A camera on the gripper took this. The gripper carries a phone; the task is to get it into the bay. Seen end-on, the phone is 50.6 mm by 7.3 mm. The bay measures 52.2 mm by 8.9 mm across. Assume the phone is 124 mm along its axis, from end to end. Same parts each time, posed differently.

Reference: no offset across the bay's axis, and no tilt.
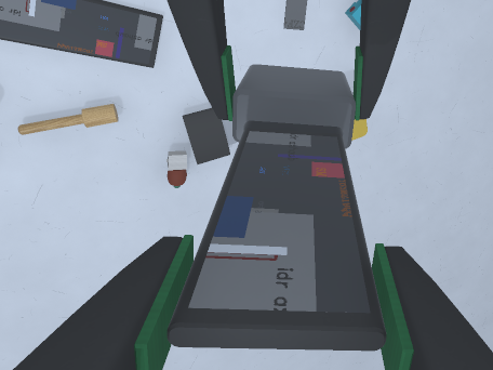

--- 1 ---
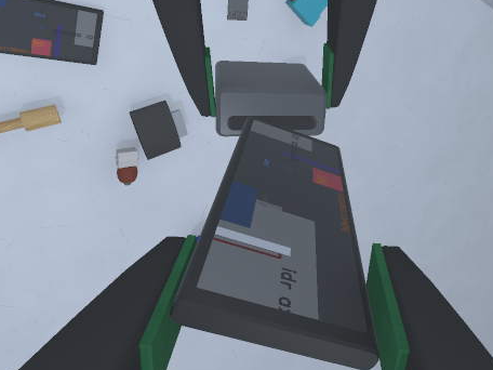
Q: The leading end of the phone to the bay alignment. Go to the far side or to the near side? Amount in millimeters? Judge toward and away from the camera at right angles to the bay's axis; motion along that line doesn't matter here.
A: far side, 3.1 mm

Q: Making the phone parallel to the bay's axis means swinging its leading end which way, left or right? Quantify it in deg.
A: left, 10°
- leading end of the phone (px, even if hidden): x=293, y=137
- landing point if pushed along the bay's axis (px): x=283, y=113

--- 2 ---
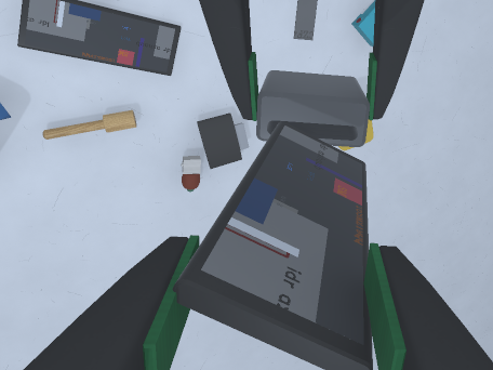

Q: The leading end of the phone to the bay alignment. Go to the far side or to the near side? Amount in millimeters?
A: near side, 0.4 mm

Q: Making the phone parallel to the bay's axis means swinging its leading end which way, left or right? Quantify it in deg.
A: left, 7°
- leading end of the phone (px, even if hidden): x=321, y=147
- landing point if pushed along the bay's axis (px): x=319, y=130

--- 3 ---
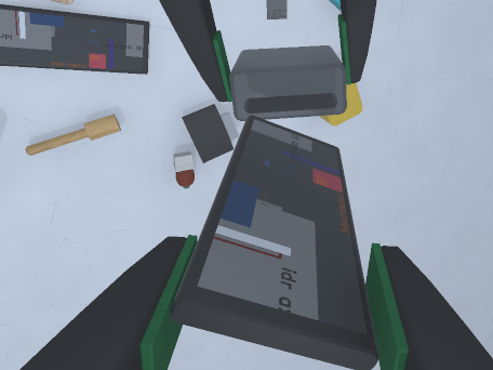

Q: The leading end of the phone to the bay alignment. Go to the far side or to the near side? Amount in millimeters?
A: near side, 10.4 mm

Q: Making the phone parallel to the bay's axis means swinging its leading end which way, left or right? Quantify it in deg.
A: left, 3°
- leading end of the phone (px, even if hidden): x=293, y=137
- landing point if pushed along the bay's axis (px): x=292, y=120

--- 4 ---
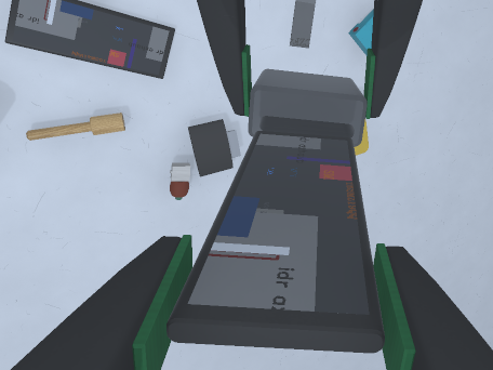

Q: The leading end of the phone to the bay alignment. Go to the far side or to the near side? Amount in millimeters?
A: near side, 1.8 mm

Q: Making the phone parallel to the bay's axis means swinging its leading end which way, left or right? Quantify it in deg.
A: left, 3°
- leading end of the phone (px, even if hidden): x=304, y=140
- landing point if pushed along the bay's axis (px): x=303, y=131

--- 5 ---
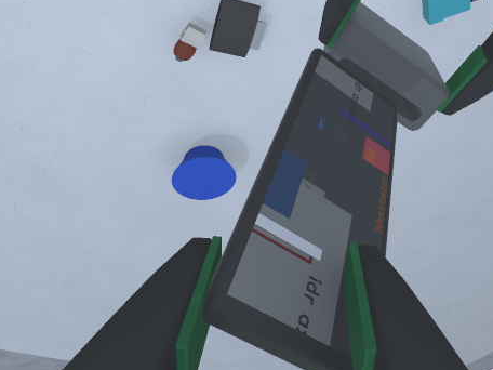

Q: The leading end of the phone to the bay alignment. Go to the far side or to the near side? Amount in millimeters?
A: far side, 10.9 mm

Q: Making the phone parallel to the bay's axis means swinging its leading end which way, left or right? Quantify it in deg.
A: left, 10°
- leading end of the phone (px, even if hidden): x=355, y=82
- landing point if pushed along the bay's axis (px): x=355, y=73

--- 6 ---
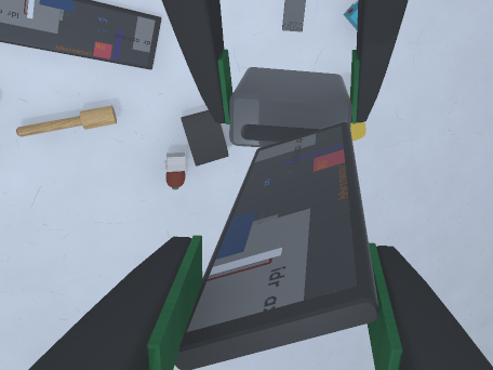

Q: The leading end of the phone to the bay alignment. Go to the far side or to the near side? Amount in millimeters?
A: 0.0 mm

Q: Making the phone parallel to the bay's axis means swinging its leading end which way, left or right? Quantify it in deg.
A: left, 3°
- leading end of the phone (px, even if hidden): x=302, y=141
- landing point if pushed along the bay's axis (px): x=303, y=135

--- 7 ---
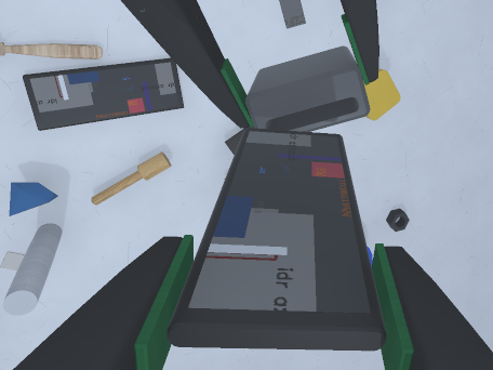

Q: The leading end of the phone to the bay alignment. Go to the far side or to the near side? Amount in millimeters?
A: near side, 6.4 mm

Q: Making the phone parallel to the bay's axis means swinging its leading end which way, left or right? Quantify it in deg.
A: 0°
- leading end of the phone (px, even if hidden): x=293, y=137
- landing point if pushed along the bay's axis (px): x=294, y=126
